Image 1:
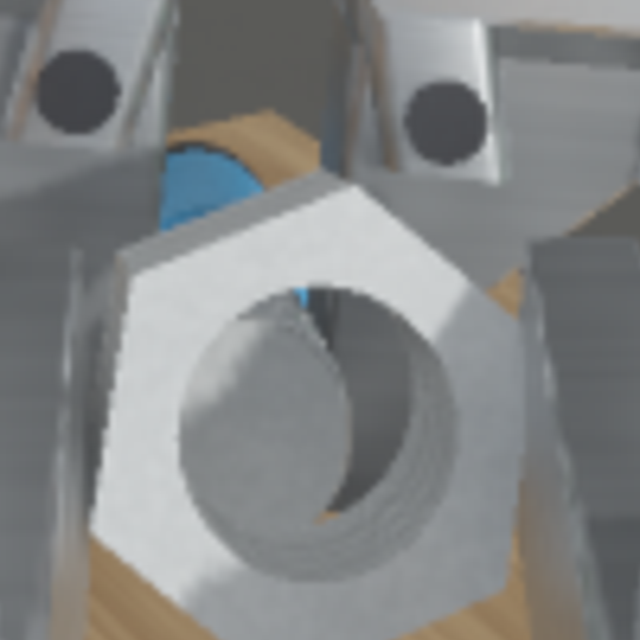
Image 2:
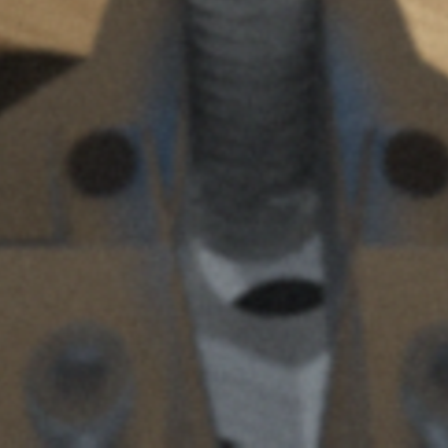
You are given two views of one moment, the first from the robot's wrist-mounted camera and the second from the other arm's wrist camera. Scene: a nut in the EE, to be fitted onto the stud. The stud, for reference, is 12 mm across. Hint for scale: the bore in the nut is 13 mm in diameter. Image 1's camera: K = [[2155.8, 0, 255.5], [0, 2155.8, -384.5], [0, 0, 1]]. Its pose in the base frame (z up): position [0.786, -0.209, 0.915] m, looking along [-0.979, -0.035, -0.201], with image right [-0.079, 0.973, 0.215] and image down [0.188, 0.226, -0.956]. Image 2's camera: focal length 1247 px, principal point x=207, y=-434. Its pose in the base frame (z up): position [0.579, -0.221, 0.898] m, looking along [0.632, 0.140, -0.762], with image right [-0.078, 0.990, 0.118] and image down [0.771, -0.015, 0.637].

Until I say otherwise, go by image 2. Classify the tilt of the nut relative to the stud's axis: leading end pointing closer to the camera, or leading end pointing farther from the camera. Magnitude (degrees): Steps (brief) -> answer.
Leading end at x=279, y=248
10 mm back along its center line: x=288, y=340
If it were straight, that would be at x=279, y=339
The difference has a component of 1.0 px closer to the camera
At about 10.66 px/mm, that's 1.0 / 10.66 = 0.1 mm
Its tail end leans asin(0.1 / 10) = 1° that way, so its leading end points farther from the camera
Final answer: Farther, 1°

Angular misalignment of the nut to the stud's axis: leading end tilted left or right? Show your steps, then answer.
Leading end at x=279, y=248
10 mm back along its center line: x=288, y=340
If it were straight, that would be at x=279, y=339
The difference has a component of 8.7 px right
At about 11.84 px/mm, that's 8.7 / 11.84 = 0.7 mm
Its tail end leans asin(0.7 / 10) = 4° that way, so its leading end points left
Final answer: Left

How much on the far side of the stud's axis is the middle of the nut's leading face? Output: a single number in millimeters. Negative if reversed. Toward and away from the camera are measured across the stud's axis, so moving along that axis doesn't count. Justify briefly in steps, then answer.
Leading end at x=279, y=248, stud at x=253, y=210
Gap along the axis ≈ 1.5 mm
Pushed straight on, it lands at x=279, y=234
Its miss has a component of 23.8 px closer to the camera
Scale that way ≈ 9.82 px/mm
Offset = 23.8 / 9.82 = 2.4 mm
Final answer: -2.4
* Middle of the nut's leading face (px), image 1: x=286, y=392
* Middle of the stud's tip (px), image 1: x=240, y=434
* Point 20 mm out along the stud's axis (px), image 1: x=264, y=534
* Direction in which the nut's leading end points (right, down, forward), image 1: [-0.13, 0.17, 0.98]
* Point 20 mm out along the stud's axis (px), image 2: x=255, y=385
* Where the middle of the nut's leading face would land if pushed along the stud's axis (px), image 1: x=284, y=386

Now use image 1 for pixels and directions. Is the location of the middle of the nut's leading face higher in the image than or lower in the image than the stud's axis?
Higher

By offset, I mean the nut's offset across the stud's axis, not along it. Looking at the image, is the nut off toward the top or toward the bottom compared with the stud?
It's off toward the top of the image.

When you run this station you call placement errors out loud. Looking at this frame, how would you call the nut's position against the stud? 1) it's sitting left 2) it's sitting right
2

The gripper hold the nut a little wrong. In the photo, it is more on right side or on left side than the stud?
Right side
